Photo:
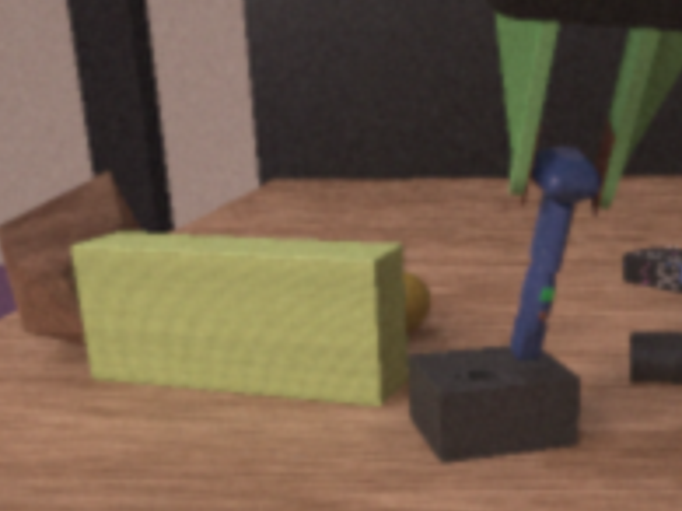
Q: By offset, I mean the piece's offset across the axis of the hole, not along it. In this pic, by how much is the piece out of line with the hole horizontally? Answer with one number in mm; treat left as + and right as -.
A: -11.8 mm
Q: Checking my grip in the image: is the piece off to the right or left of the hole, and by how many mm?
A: Right, 11.8 mm
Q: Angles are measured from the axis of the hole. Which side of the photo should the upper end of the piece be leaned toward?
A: The left.
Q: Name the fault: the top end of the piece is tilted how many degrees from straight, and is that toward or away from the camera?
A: 13 degrees toward the camera
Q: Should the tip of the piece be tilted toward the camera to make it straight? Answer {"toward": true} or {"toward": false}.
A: {"toward": true}
